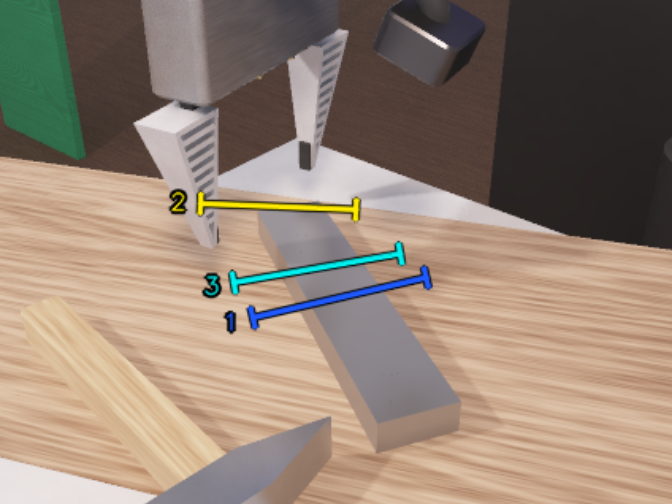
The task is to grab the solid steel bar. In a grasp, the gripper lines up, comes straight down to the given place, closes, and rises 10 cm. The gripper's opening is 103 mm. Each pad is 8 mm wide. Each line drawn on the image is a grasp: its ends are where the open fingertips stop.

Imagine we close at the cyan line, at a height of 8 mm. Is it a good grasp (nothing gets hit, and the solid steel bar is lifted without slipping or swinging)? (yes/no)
no
